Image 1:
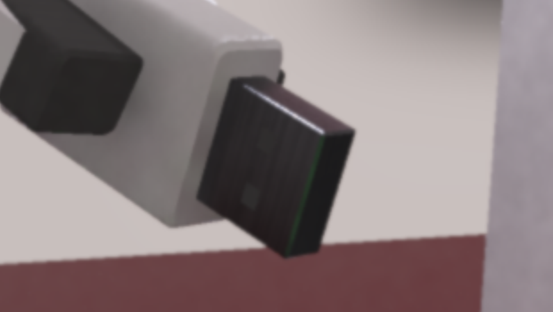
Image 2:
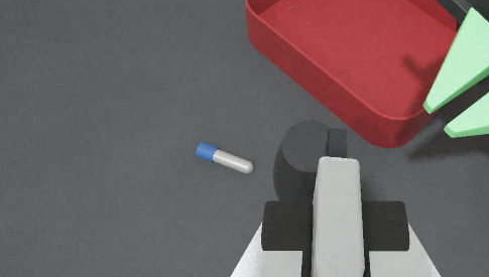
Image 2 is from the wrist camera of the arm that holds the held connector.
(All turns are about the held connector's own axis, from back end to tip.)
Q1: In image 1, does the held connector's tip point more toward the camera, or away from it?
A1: toward

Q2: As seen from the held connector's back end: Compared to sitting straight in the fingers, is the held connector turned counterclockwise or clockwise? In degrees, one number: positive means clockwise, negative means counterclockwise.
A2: +7

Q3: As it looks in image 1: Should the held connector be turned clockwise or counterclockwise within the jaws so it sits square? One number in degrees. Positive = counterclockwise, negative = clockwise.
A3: -7
